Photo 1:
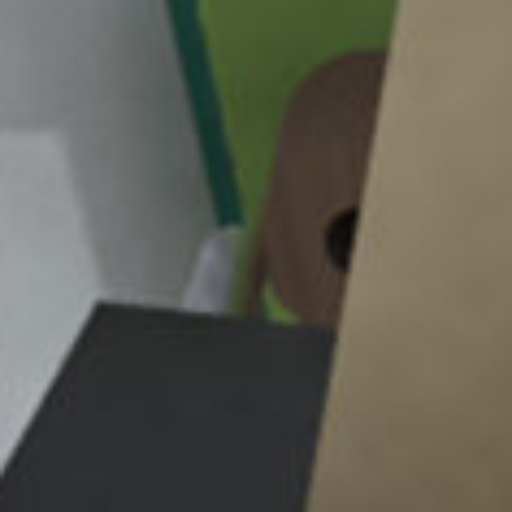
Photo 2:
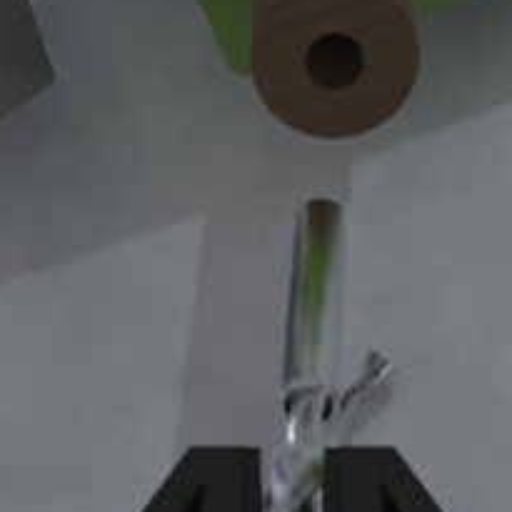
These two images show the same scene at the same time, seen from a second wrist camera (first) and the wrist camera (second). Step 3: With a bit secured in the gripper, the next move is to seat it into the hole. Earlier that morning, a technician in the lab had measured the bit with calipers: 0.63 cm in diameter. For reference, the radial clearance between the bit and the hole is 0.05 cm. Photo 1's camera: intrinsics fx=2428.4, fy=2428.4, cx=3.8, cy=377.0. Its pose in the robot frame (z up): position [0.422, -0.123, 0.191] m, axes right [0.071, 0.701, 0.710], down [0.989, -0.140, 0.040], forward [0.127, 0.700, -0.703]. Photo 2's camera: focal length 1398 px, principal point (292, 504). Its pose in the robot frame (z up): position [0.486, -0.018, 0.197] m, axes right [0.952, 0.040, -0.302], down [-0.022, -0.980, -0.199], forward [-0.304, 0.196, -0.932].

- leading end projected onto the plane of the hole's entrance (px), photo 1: (248, 206)
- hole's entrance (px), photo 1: (361, 241)
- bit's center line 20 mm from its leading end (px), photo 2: (314, 318)
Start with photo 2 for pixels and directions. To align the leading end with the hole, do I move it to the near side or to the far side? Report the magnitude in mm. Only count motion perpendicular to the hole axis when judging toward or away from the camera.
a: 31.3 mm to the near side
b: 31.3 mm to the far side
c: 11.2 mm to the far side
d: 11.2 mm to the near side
d
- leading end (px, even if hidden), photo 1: (235, 258)
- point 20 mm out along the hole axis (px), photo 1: (355, 306)
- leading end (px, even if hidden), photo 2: (321, 219)
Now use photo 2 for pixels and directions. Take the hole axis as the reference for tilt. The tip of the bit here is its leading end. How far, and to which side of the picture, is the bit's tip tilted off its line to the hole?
3° to the right
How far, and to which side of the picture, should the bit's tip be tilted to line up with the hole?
3° to the left
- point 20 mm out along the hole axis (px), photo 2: (338, 142)
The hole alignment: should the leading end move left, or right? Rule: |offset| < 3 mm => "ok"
ok
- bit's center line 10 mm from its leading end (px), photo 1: (228, 286)
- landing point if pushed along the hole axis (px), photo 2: (319, 147)
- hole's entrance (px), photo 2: (334, 61)
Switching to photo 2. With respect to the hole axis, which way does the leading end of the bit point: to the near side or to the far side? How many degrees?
0°
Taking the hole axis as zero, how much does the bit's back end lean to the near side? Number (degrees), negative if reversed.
0
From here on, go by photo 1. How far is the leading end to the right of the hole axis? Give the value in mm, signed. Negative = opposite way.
-11.3
